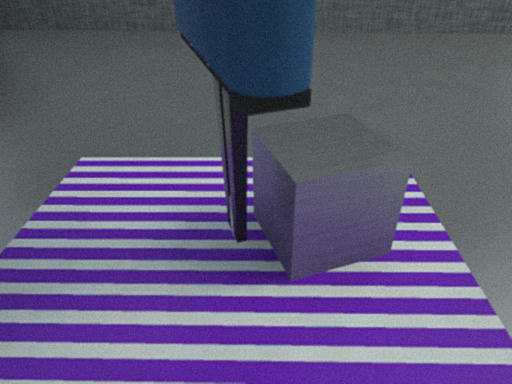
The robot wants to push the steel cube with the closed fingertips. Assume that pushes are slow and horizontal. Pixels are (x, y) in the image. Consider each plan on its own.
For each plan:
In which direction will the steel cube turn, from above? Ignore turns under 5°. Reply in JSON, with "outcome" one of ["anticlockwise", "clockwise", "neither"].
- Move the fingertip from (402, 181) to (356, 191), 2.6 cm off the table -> {"outcome": "neither"}
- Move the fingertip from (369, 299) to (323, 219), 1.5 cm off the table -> {"outcome": "neither"}
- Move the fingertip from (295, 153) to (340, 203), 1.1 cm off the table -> {"outcome": "clockwise"}
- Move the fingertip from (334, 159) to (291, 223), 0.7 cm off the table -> {"outcome": "anticlockwise"}
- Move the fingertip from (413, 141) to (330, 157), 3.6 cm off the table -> {"outcome": "anticlockwise"}
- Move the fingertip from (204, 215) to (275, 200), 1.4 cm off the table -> {"outcome": "clockwise"}
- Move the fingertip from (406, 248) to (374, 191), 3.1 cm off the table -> {"outcome": "anticlockwise"}
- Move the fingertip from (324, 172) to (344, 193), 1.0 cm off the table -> {"outcome": "clockwise"}
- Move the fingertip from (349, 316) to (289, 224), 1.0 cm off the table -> {"outcome": "clockwise"}
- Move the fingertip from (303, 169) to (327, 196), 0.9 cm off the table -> {"outcome": "clockwise"}
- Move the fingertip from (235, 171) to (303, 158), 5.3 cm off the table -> {"outcome": "neither"}
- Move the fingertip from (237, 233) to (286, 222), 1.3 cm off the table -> {"outcome": "neither"}
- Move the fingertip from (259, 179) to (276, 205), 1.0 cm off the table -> {"outcome": "anticlockwise"}
